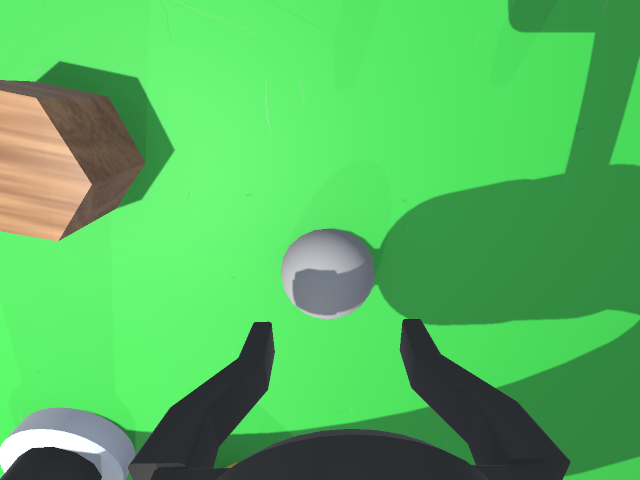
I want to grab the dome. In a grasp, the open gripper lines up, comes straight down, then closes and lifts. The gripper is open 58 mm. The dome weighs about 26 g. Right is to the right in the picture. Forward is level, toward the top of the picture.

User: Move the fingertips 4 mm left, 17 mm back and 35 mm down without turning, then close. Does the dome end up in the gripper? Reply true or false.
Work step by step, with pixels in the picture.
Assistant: Open fingertips: [277, 319] and [377, 317]
Their height above the table: 17 mm
Way in: clear.
The fingers overlap it by 8 mm from their tips.
They meet a corner or a slope.
That's too steep for friction to hold.
Answer: false
